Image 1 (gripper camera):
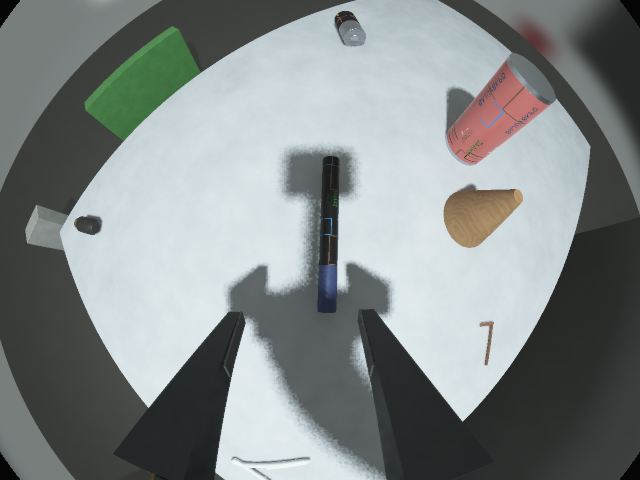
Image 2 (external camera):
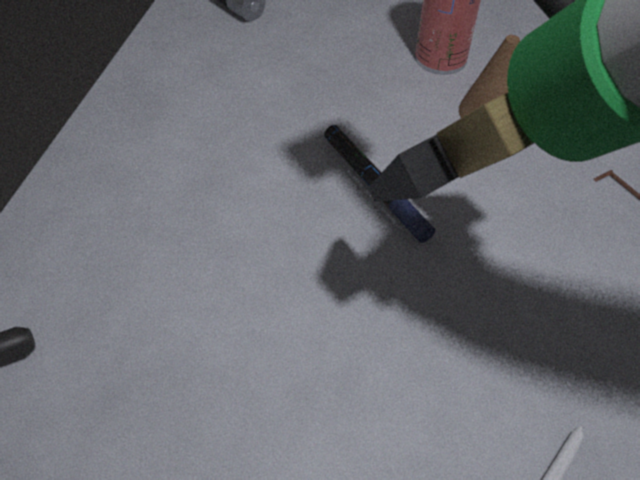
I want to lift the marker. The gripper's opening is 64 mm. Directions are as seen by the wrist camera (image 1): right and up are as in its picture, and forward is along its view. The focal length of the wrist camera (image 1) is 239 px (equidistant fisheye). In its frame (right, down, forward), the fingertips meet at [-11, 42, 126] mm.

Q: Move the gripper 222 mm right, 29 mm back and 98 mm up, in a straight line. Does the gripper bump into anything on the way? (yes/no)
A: no
